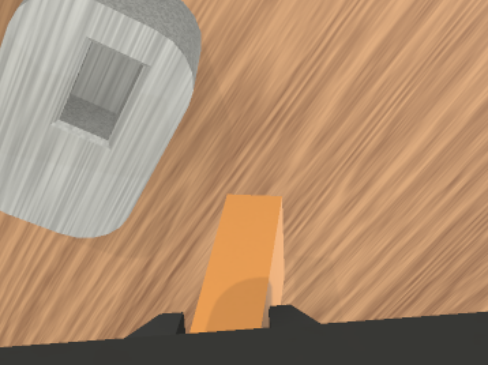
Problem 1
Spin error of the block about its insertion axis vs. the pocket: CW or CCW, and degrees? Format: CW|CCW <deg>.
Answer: CCW 30
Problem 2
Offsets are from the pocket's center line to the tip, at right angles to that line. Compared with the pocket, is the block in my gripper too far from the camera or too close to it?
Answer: It's too far from the camera.
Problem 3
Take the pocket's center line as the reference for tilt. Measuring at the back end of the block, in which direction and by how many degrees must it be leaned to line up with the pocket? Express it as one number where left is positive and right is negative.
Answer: -6°
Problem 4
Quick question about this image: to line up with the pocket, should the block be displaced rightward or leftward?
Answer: It should be displaced leftward.
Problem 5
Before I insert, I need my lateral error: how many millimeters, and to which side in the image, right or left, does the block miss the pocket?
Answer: 31.3 mm, right
